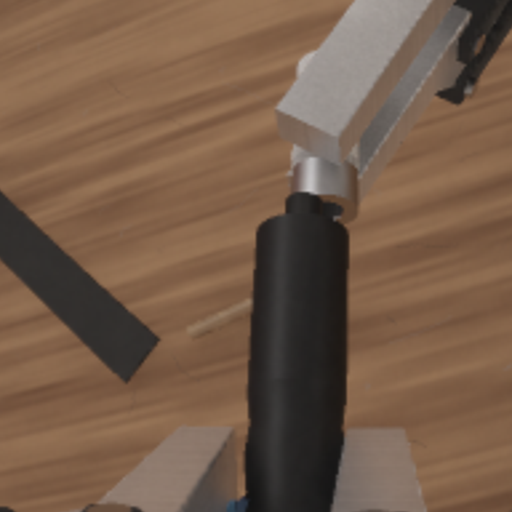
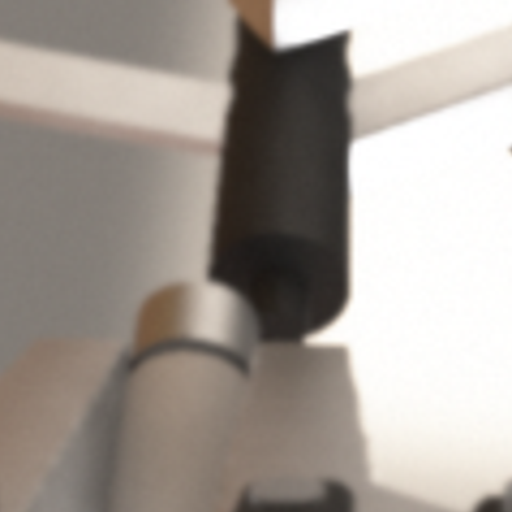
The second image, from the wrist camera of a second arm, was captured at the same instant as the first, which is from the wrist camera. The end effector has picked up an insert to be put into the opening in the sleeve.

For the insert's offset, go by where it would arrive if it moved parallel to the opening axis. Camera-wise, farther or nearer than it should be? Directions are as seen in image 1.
Nearer

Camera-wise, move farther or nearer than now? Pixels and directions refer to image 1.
Farther

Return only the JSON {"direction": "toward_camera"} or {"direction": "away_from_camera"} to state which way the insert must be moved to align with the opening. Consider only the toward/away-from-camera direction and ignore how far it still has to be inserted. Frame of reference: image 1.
{"direction": "away_from_camera"}

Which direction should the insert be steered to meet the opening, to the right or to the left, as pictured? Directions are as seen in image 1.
It should be steered to the right.

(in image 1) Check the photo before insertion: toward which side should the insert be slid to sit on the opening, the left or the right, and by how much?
The right, 3.3 mm
